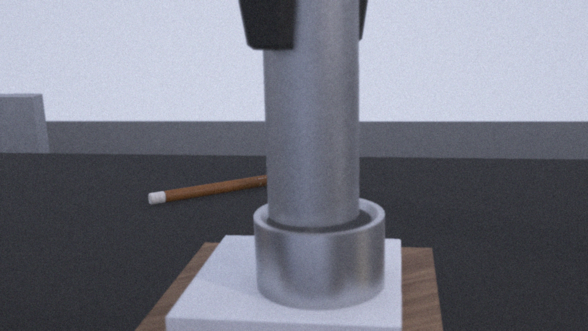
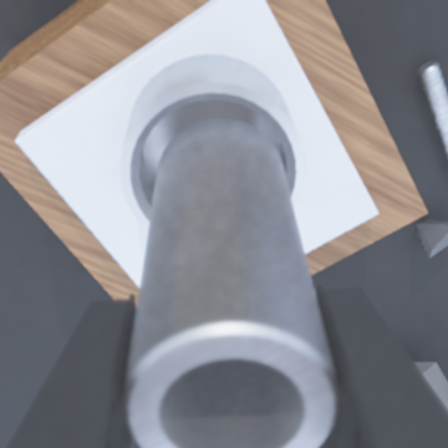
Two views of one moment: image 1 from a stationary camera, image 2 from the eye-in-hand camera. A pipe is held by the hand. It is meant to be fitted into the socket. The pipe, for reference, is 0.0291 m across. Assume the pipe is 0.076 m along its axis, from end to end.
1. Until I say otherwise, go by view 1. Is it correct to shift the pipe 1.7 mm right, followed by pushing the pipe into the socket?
Yes. It's already straight, so go ahead.
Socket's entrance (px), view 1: [318, 213]
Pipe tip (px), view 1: [313, 212]
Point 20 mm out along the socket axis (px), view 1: [317, 152]
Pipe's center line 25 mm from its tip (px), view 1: [312, 135]
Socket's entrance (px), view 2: [213, 176]
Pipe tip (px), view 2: [220, 181]
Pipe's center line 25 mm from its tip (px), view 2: [223, 233]
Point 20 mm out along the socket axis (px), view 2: [216, 216]
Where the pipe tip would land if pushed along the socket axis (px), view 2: [220, 180]
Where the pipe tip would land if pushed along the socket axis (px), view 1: [313, 214]
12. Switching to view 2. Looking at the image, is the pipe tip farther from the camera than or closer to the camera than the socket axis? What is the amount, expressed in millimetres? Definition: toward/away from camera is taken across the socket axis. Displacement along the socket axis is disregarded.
1.0 mm farther
